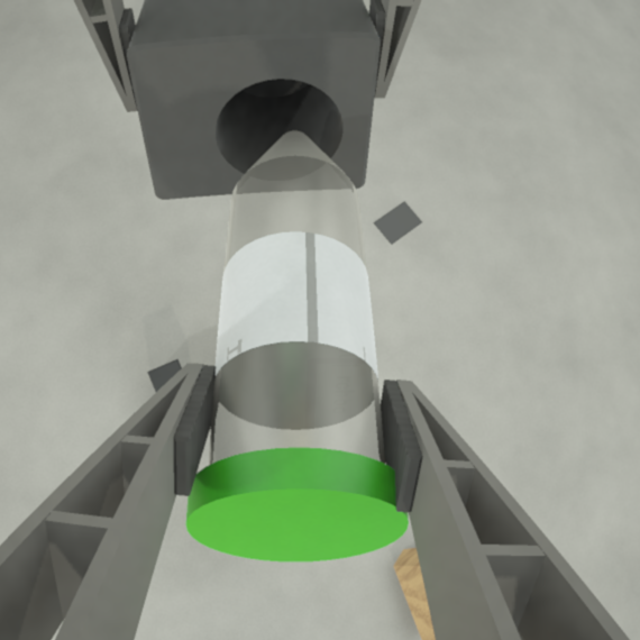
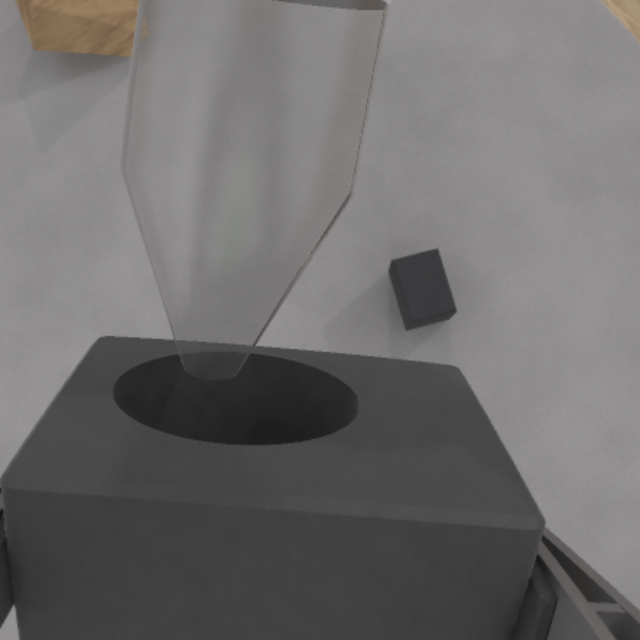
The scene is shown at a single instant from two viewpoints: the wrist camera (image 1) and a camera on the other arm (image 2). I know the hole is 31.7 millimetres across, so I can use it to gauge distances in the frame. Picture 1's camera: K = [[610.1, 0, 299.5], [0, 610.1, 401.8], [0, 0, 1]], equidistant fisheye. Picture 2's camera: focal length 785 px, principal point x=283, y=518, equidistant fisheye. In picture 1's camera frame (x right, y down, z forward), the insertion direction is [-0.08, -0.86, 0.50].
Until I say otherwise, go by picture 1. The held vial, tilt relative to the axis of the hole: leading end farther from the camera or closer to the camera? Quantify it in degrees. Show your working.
If it were straight, the held vial would be seen about 36° from end-on
It's seen about 35° from end-on
Its rear end leans 36 - 35 = 1° closer to the camera, so its leading end points farther from the camera
Final answer: 1 degree farther
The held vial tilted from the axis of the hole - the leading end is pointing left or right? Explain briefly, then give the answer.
Leading end at x=294, y=142
50 mm back along its center line: x=295, y=291
If it were straight, that would be at x=312, y=294
The difference has a component of 17.0 px left
At about 5.22 px/mm, that's 17.0 / 5.22 = 3.3 mm
Its rear end leans asin(3.3 / 50) = 4° that way, so its leading end points right
Final answer: Right
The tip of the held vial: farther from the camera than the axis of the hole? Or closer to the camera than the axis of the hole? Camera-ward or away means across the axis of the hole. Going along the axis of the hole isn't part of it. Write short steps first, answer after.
Picture 1: leading end at x=294, y=142, hole at x=279, y=132
Picture 2: leading end at x=210, y=369, hole at x=236, y=391
Let g be the gap along the axis, d the offset away from picture 1's camera, and s the offset to the right in picture 1
s ≈ 3.5 mm
In picture 1 it looks 2.8 mm out along the axis: 0.57 g + 0.82 d - 0.02 s = 2.8
In picture 2 it looks 2.6 mm out along the axis: 0.93 g + 0.37 d - 0.02 s = 2.6
Solving: g = 2.0 mm, d = 2.1 mm
Final answer: Farther
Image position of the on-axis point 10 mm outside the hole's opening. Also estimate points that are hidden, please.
x=281, y=156
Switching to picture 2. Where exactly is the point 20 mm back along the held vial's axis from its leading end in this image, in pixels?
x=230, y=217
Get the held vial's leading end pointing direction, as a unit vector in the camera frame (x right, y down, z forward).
[-0.16, 0.84, 0.52]
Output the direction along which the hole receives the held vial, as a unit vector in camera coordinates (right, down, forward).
[-0.09, 0.86, 0.51]
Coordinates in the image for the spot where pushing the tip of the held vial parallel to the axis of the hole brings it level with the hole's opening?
x=209, y=384
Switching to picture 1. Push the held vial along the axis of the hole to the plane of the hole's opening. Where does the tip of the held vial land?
x=294, y=137
